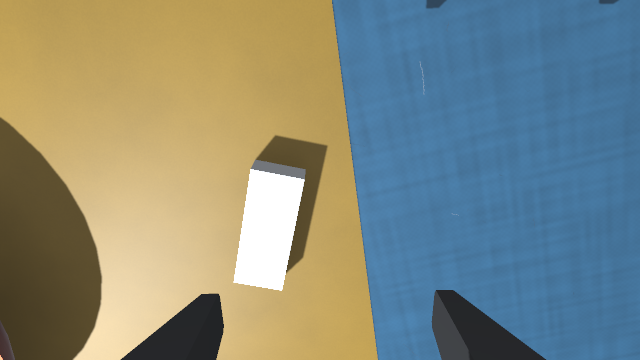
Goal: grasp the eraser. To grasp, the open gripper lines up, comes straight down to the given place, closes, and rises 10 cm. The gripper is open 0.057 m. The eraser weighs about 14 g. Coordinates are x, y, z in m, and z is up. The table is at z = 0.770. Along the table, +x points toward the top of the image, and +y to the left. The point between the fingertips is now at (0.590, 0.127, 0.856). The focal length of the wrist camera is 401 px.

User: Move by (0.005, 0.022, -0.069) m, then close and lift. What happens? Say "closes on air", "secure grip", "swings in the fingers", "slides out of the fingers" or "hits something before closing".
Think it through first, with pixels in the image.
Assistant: Open fingertips: (207, 192) and (340, 190)
Their height above the table: 0.017 m
Way in: clear.
Between the pads: nothing. They close 0.004 m short of it.
Answer: closes on air
